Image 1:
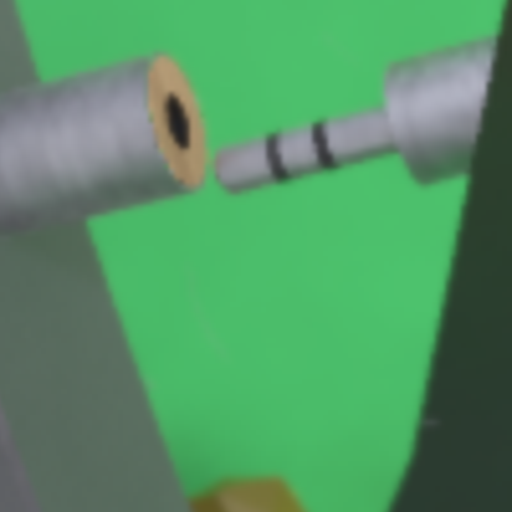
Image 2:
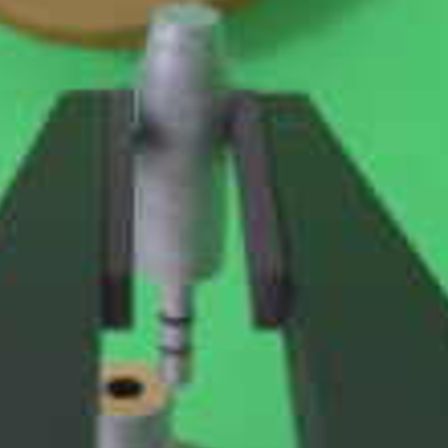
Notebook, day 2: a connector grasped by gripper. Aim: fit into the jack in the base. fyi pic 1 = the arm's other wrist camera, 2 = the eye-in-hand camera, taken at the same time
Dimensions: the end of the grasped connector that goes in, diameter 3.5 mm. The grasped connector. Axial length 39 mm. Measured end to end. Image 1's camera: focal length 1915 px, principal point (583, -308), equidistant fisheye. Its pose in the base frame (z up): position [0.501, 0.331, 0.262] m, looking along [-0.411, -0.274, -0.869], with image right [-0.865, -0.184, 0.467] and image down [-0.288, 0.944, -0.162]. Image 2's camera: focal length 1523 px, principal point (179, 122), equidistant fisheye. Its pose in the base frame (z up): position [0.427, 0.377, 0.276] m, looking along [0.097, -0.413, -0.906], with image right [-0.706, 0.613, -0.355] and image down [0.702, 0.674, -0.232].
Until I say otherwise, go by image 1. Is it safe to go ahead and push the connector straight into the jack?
No. Move the connector 4 mm toward the top of the picture and 3 mm to the near side. Then guide it straight in.
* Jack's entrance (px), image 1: (177, 122)
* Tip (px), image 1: (220, 172)
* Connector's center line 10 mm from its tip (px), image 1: (353, 138)
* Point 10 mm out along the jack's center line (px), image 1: (311, 87)
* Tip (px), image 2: (174, 382)
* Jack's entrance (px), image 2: (124, 388)
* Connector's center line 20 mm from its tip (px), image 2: (180, 205)
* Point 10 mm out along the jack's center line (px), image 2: (126, 304)
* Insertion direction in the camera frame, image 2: [-0.03, 0.91, 0.42]
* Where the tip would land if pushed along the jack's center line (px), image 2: (174, 390)
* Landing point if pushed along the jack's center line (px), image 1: (206, 175)
